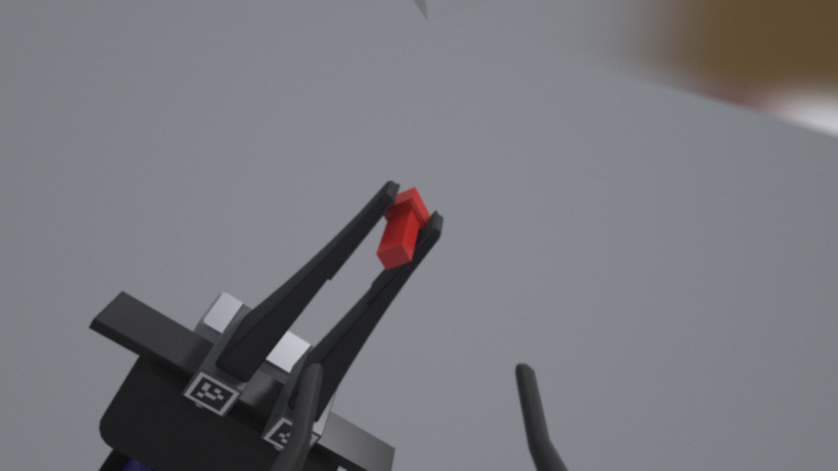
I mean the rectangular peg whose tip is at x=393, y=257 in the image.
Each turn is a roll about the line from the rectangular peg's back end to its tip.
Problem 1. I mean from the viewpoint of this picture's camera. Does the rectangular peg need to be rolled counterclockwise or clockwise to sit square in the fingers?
counterclockwise
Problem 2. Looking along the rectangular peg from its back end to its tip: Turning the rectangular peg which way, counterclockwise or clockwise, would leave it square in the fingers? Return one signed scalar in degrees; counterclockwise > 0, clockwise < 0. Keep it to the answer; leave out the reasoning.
-28
